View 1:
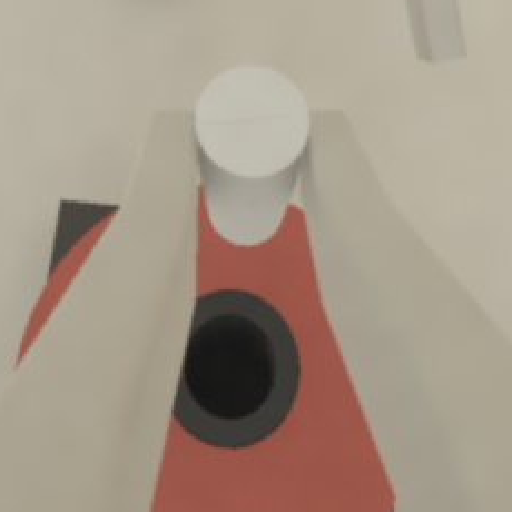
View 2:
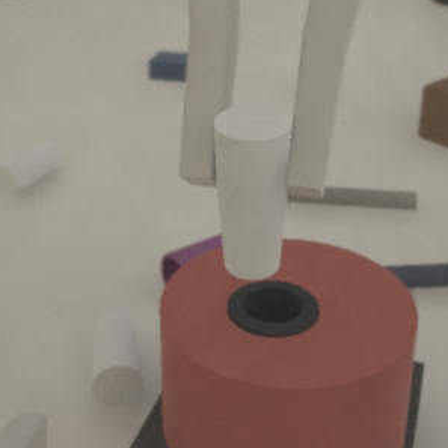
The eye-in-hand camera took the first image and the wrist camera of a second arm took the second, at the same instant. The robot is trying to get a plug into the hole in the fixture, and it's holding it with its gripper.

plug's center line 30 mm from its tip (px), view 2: (252, 133)
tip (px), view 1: (245, 205)
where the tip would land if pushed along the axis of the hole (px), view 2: (250, 351)

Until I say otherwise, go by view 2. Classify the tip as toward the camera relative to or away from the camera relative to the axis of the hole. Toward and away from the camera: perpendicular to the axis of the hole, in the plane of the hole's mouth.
toward

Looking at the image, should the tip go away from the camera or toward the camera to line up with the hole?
away
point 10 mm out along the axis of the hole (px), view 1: (231, 357)
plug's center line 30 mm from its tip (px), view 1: (251, 126)
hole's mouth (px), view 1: (230, 365)

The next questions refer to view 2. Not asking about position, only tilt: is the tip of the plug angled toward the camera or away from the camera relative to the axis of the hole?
away

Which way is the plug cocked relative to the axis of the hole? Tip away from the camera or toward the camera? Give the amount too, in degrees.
away, 6°
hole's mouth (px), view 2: (273, 304)
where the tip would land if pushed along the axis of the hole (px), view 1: (242, 237)
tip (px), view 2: (252, 262)
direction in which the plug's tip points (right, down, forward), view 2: [0.01, 0.88, 0.48]
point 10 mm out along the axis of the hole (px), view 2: (274, 268)

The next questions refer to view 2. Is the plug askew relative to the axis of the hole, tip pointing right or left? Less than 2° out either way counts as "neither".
neither
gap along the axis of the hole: 22.2 mm

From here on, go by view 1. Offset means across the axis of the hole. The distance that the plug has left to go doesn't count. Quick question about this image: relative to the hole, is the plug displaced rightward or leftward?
It's displaced rightward.

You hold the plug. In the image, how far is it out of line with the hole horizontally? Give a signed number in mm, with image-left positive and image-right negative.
-2.2 mm
